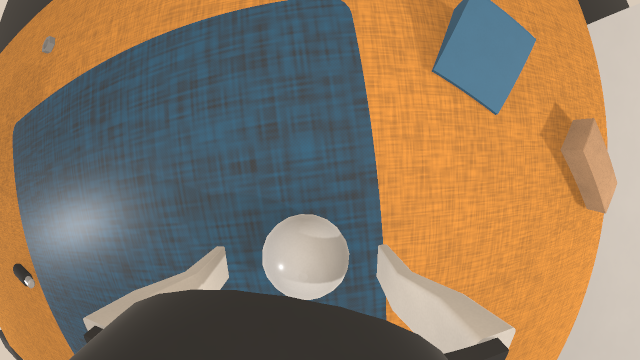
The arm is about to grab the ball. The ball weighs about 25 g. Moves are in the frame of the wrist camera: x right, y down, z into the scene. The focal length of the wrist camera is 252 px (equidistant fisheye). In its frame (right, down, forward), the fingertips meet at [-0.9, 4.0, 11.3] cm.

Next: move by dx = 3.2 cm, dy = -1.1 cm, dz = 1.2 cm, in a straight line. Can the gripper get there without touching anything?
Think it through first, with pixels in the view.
Path of the gripper's tip: [300, 264] to [363, 236]
Height above the table: 2.9 cm to 1.7 cm
After 1.9 cm, a finger hits the ball at [263, 260].
Answer: No

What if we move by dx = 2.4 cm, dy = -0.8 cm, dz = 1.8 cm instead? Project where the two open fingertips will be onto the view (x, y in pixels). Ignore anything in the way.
[279, 240] and [411, 235]

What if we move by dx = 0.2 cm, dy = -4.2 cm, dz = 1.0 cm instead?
[233, 176] and [377, 173]
